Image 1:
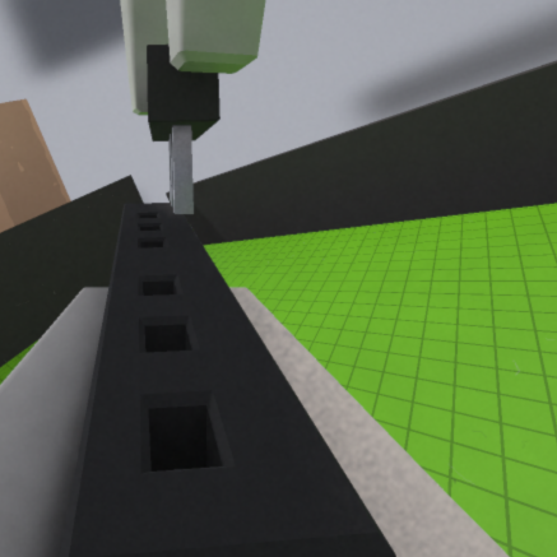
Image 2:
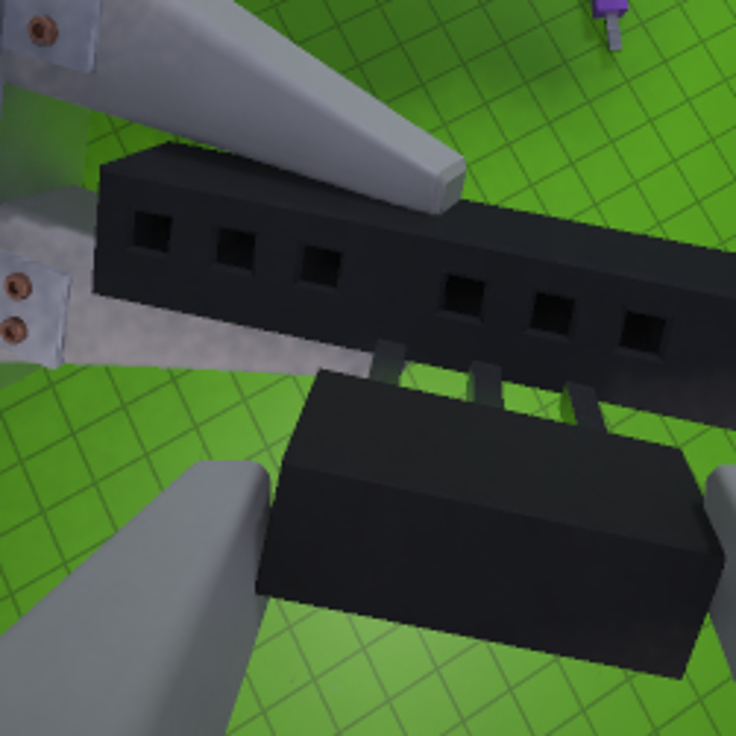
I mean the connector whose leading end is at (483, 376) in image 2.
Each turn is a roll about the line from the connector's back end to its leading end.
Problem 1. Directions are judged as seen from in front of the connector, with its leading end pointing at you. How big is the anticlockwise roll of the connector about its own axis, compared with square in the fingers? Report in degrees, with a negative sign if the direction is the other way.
13

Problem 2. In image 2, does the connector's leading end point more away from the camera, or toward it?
away
